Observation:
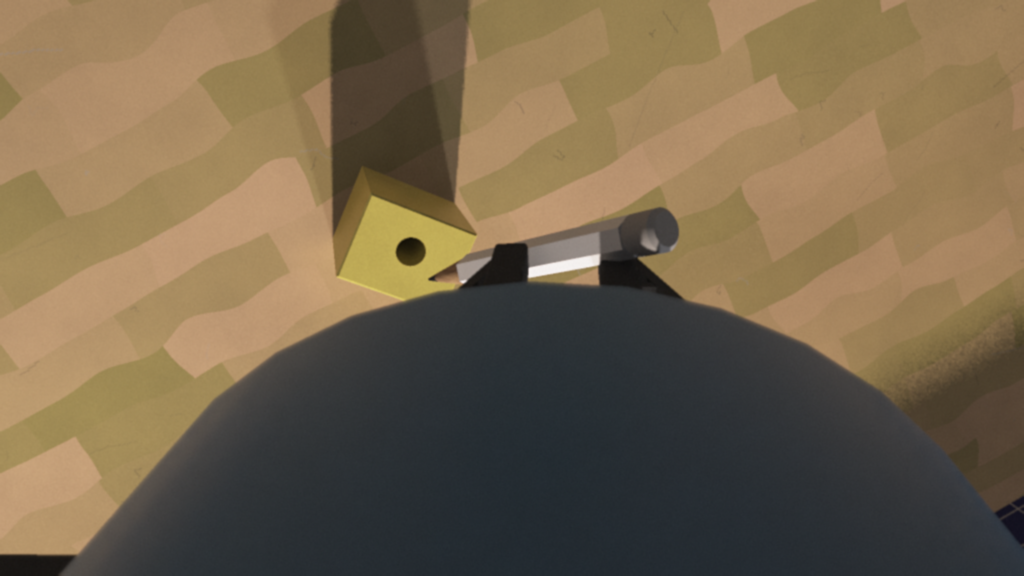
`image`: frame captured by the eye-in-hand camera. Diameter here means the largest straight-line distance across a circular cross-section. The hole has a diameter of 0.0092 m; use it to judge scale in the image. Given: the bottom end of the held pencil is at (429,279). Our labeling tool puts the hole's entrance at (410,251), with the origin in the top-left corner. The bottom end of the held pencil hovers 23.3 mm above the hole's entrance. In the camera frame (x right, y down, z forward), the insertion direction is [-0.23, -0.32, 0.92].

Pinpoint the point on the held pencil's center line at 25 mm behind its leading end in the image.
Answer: (479,268)

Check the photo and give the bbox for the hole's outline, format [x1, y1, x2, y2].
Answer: [395, 237, 426, 266]

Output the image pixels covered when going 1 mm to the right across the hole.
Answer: 3.3

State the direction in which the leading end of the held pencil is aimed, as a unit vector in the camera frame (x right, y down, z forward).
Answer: [-0.59, 0.10, 0.80]

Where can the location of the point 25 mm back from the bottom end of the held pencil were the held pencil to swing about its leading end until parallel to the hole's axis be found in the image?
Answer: (443,311)

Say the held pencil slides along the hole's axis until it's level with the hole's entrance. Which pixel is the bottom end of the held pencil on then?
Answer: (419,255)

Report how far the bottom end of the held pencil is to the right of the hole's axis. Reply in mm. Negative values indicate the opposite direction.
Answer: 2

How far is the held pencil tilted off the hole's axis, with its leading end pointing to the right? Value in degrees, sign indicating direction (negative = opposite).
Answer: -30

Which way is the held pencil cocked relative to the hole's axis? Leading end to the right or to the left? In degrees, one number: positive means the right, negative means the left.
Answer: -30

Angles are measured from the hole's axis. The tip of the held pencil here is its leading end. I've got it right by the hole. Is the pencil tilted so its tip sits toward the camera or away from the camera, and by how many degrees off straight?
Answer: Tip away from the camera, 14°

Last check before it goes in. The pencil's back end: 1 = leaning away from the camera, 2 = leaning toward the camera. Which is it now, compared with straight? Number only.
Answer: 2

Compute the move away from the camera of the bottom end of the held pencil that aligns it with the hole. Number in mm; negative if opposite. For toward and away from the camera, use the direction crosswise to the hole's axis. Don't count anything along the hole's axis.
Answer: -2

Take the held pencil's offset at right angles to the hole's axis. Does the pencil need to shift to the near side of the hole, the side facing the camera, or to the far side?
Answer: near
